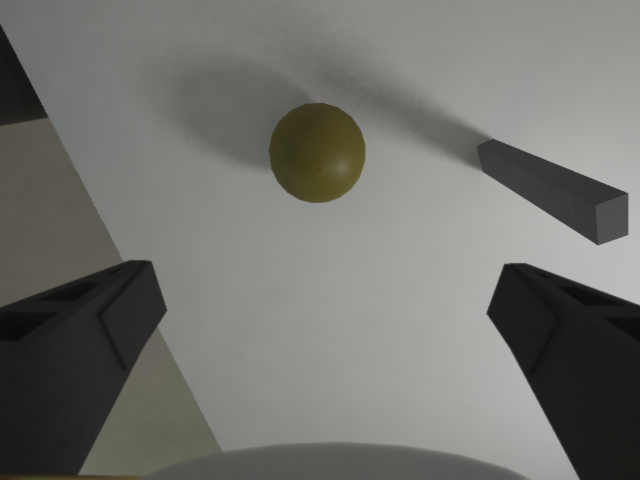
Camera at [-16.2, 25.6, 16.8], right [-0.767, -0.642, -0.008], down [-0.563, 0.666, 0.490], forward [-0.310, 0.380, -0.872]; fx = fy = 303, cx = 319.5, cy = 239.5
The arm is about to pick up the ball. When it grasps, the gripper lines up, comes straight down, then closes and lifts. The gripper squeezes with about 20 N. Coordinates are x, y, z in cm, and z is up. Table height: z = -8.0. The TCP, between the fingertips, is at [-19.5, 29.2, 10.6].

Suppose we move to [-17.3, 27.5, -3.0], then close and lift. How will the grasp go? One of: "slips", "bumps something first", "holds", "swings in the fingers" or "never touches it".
slips

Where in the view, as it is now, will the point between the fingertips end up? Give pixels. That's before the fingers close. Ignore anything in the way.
[315, 110]

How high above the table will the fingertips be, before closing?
5.0 cm

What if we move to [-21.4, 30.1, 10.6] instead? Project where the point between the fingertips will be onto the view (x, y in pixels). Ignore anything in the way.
[358, 342]

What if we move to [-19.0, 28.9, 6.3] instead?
[321, 204]

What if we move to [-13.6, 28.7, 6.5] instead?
[189, 95]

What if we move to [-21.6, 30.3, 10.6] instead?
[357, 349]
